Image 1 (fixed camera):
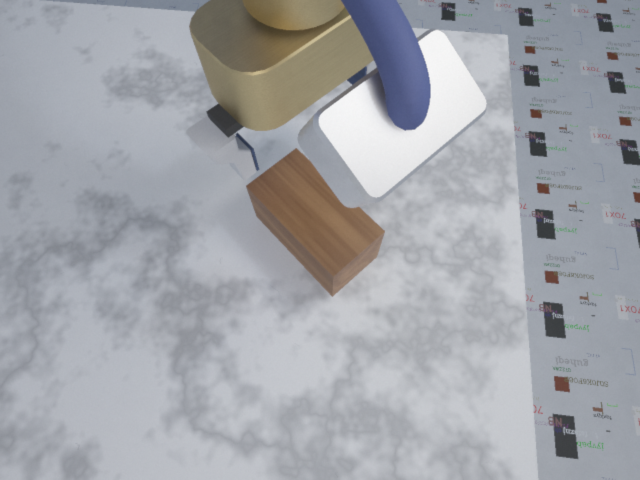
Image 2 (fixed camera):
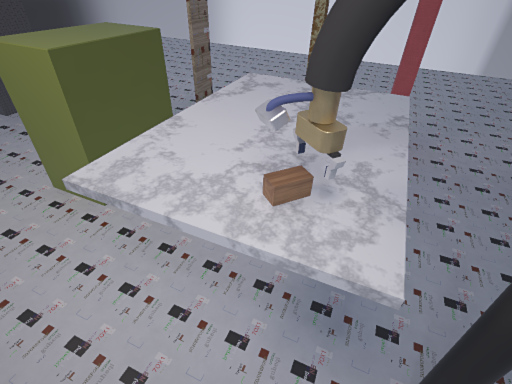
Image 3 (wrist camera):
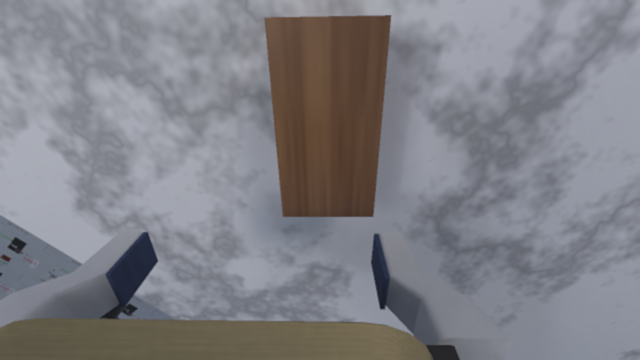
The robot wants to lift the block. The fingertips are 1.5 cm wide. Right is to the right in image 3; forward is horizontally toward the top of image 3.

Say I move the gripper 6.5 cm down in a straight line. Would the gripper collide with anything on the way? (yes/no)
yes
